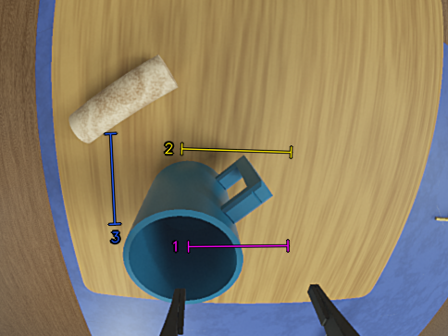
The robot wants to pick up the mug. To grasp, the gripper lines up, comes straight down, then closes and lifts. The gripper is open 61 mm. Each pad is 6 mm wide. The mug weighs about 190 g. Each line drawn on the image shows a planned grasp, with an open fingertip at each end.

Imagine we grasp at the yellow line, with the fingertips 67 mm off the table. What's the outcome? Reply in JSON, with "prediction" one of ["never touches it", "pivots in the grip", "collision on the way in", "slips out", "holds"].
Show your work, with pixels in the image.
Open fingertips: (181, 148) and (291, 152)
Way in: clear.
Between the pads: nothing. They close 12 mm to the side of it.
Answer: {"prediction": "never touches it"}
